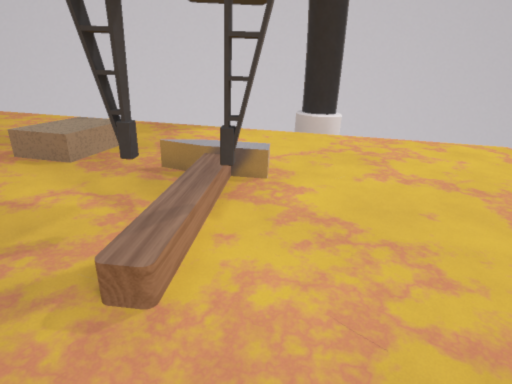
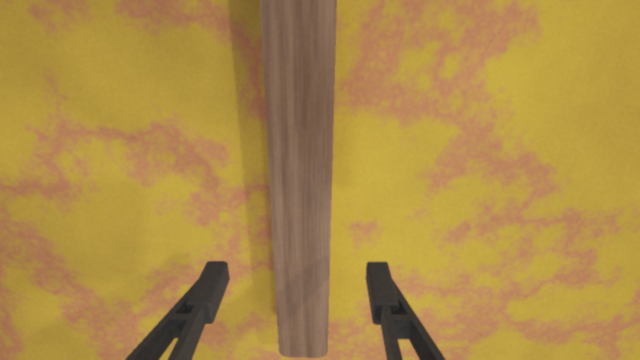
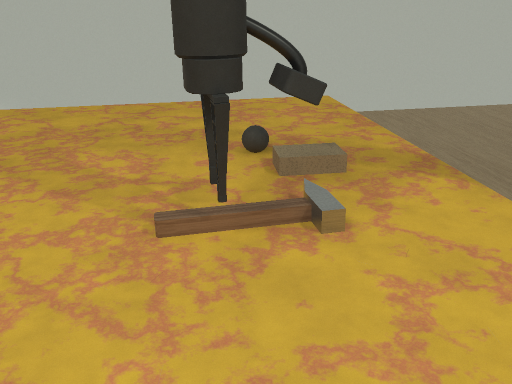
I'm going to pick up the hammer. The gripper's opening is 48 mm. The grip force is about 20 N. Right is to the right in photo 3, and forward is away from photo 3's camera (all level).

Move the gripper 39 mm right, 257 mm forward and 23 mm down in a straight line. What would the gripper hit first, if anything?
The ball
